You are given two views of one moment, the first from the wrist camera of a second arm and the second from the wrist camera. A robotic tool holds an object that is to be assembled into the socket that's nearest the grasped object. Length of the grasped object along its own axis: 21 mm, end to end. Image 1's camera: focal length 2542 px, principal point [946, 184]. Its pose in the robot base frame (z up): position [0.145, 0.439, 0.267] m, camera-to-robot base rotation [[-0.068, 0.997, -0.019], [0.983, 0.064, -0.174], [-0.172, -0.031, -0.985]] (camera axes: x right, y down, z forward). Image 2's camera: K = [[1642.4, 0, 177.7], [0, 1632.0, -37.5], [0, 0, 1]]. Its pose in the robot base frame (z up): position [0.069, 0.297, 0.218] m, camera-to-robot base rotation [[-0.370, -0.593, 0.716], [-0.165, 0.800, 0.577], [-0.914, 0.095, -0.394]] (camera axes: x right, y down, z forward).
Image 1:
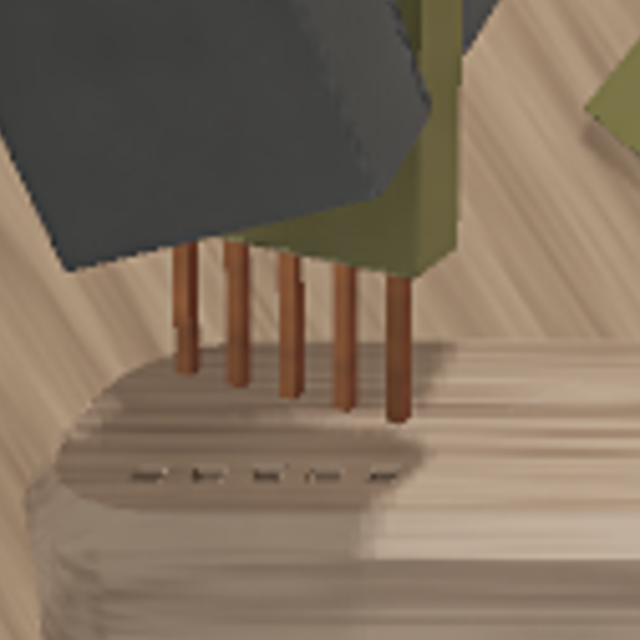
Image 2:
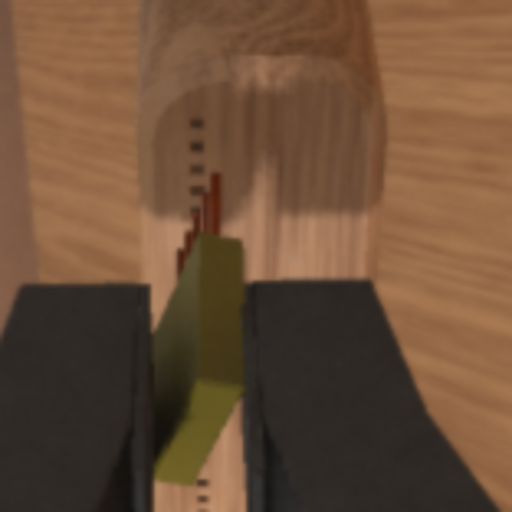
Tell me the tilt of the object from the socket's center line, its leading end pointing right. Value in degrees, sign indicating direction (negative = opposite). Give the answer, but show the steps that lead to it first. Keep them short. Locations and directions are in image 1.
Leading end at [291, 395]
10 mm back along its center line: [289, 181]
If it were straight, that would be at [270, 178]
The difference has a component of 19.1 px right
At about 24.8 px/mm, that's 19.1 / 24.8 = 0.8 mm
Its rear end leans asin(0.8 / 10) = 5° that way, so its leading end points left
Final answer: -5
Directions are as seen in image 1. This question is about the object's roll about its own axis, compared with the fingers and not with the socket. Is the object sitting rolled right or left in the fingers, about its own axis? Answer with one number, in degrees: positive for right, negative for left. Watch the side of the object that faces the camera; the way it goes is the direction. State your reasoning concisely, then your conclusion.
Across its leading end, its midline runs from [180, 369] to [405, 421]
Square in the fingers, that would run from [164, 385] to [418, 405]
So it's rolled about 17° left
Final answer: -17
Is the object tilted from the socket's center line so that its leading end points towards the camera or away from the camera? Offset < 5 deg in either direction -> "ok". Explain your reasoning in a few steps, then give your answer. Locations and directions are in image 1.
Leading end at [291, 395]
10 mm back along its center line: [289, 181]
If it were straight, that would be at [270, 178]
The difference has a component of 3.8 px towards the camera
At about 7.91 px/mm, that's 3.8 / 7.91 = 0.5 mm
Its rear end leans asin(0.5 / 10) = 3° that way, so its leading end points away from the camera
Final answer: ok
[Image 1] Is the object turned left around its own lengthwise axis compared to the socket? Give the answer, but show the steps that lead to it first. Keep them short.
Across its leading end, its midline runs from [180, 369] to [405, 421]
Matched to the socket, that would run from [164, 385] to [418, 405]
So it's rolled about 17° left
Final answer: Yes
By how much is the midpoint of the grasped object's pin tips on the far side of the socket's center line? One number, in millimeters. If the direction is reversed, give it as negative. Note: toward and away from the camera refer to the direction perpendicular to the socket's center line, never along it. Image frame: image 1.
-0.5
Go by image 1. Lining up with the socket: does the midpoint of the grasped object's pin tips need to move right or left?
Left
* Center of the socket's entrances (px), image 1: [266, 473]
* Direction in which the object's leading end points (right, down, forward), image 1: [-0.09, 0.93, 0.37]
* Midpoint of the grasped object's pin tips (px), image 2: [197, 214]
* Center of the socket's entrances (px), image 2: [197, 170]
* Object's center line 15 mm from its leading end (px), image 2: [196, 364]
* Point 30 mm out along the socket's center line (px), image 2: [204, 463]
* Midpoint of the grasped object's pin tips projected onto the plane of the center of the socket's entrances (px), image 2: [196, 182]
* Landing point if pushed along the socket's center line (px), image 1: [299, 474]
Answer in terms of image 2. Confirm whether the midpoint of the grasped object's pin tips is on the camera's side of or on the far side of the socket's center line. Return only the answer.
Far side
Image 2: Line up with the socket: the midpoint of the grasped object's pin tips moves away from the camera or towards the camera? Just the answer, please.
Towards
